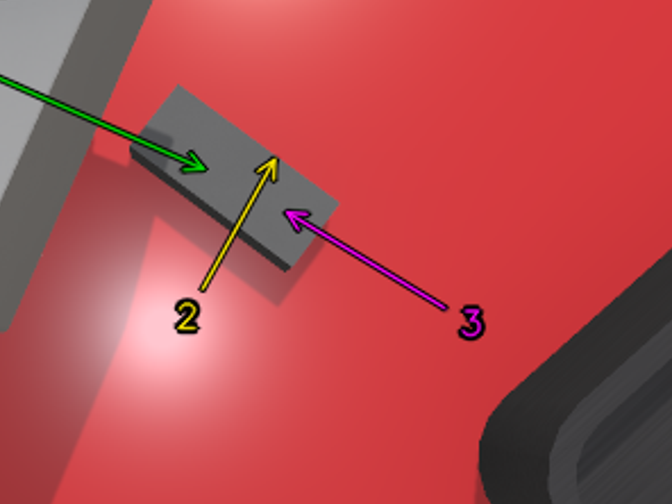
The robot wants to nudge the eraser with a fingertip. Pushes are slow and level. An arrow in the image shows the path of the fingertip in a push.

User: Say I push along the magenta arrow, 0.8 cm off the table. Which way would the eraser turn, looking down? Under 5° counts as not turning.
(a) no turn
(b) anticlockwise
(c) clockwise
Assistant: a
